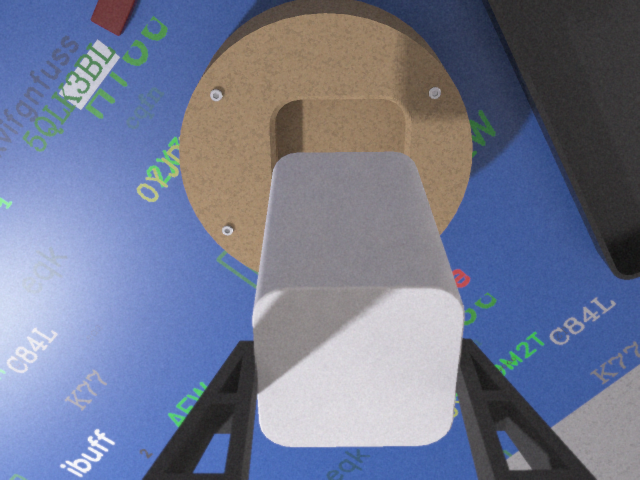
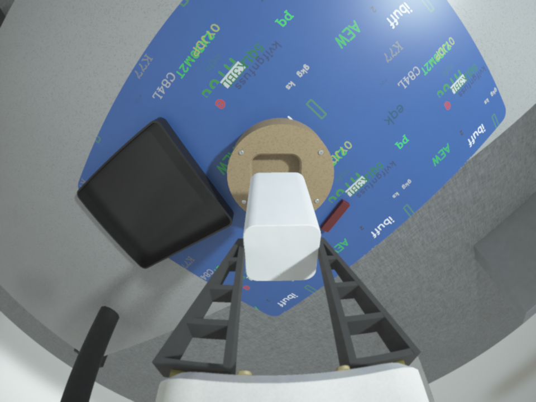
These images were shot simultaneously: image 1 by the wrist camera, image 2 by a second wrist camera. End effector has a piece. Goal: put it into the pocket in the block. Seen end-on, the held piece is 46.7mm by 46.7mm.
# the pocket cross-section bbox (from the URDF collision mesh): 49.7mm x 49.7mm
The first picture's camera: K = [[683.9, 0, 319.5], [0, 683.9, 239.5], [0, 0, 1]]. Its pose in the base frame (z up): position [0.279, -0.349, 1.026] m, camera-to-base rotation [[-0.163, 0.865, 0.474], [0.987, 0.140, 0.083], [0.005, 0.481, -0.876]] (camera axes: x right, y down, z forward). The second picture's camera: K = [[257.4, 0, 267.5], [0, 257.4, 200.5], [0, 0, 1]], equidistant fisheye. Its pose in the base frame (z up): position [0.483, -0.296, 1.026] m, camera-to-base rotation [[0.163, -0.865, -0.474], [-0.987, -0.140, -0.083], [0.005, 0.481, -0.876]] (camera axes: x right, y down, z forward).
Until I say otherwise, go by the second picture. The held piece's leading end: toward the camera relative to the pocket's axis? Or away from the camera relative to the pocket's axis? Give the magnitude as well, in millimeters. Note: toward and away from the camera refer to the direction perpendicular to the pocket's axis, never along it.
toward, 1.2 mm
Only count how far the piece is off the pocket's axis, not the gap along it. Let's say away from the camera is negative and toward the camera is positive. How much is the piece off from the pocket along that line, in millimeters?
+1.2 mm
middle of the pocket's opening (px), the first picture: (340, 163)
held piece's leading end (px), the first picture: (344, 217)
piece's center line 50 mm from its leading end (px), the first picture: (351, 302)
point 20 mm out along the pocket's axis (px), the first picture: (341, 184)
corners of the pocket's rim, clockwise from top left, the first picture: (273, 101), (407, 100), (401, 219), (278, 220)
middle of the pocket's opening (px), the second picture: (275, 177)
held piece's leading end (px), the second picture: (277, 196)
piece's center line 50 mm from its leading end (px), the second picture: (279, 229)
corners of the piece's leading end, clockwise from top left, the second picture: (249, 172), (304, 172), (301, 218), (252, 219)
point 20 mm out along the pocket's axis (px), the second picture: (276, 186)
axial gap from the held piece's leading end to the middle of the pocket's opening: 44.4 mm
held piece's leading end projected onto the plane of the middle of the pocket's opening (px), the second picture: (275, 176)
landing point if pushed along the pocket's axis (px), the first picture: (340, 166)
